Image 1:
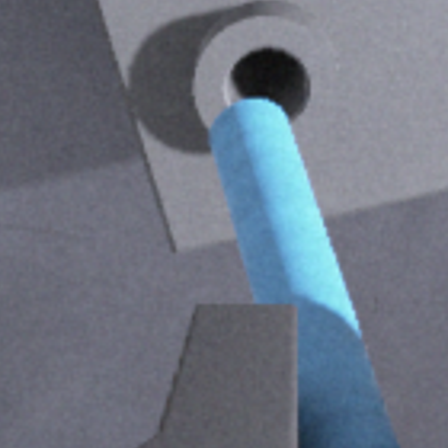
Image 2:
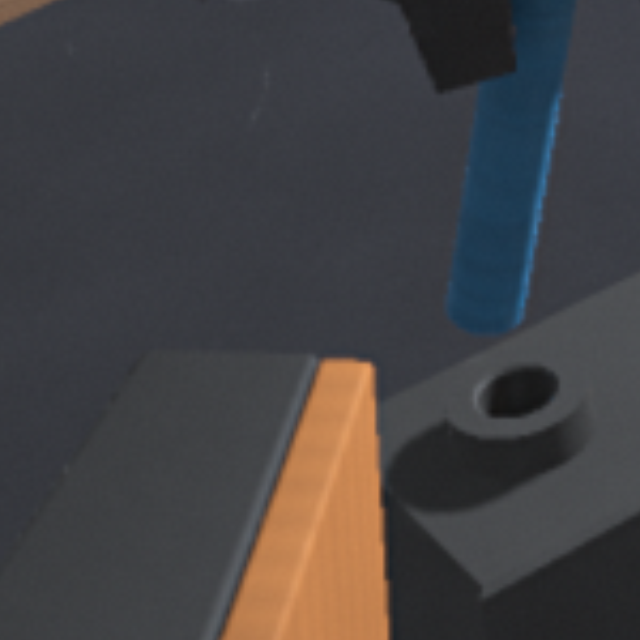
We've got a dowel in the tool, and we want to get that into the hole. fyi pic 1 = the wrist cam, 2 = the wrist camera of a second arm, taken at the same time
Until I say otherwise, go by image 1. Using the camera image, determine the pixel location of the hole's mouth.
(266, 88)
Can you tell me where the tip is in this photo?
(248, 133)
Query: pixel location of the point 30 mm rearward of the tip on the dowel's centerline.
(324, 373)
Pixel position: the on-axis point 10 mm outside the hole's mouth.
(265, 128)
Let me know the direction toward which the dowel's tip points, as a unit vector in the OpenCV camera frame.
[-0.18, -0.74, 0.65]
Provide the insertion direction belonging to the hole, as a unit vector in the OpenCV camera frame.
[0.03, -0.56, 0.83]
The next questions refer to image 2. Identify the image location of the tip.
(484, 307)
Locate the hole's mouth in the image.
(516, 391)
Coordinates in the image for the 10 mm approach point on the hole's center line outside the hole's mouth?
(499, 302)
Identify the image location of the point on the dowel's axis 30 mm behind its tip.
(525, 54)
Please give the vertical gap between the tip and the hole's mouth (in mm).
10.2 mm
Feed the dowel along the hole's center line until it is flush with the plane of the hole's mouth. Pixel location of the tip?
(501, 398)
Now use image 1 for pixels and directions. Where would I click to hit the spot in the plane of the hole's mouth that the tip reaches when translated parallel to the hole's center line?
(251, 92)
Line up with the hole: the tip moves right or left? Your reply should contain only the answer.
Right
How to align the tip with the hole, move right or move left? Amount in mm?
Right, 1.4 mm
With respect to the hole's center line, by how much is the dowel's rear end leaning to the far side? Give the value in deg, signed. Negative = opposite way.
14
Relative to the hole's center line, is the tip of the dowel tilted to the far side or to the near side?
Near side
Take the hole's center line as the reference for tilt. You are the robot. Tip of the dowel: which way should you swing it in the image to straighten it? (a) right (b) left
a
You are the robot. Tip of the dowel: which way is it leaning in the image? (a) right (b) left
b
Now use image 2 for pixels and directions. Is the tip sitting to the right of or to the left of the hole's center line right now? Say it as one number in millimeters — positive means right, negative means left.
-1.4
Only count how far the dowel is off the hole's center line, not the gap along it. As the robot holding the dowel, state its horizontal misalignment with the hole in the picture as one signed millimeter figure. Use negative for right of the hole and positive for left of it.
+1.4 mm
